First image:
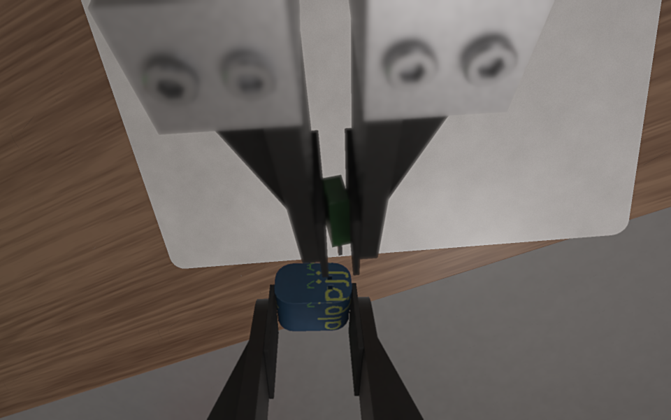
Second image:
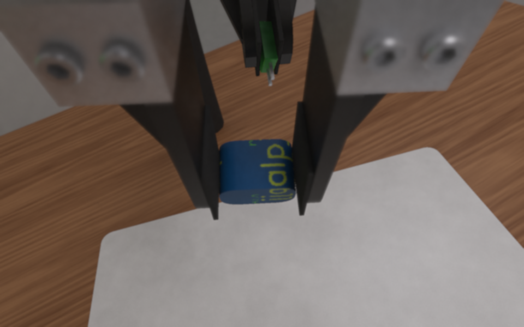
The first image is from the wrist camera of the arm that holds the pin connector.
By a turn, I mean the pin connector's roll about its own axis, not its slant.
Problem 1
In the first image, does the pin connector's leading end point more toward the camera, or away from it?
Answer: Away
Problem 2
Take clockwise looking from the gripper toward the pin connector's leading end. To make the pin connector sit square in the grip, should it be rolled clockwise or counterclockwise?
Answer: Clockwise
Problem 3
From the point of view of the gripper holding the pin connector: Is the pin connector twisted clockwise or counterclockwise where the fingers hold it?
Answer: Counterclockwise
